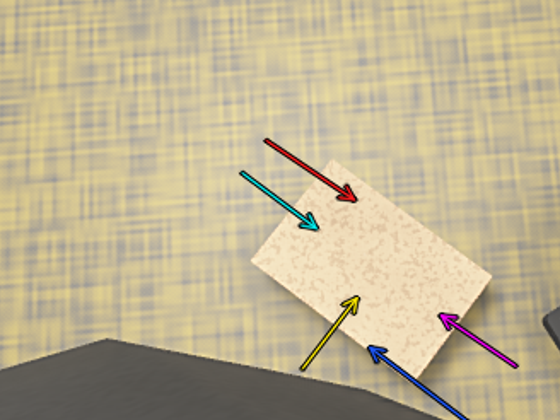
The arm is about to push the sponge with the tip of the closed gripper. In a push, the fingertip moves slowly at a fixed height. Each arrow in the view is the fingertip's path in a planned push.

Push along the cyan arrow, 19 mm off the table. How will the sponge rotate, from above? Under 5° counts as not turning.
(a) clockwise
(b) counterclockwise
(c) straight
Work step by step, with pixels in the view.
The push goes from (242, 173) to (316, 228).
In the view, it goes mostly right.
The center of mass is at (373, 272).
The push's line passes through the center of mass.
Pushing right, through the center of mass, slides it with almost no turn.
Answer: c
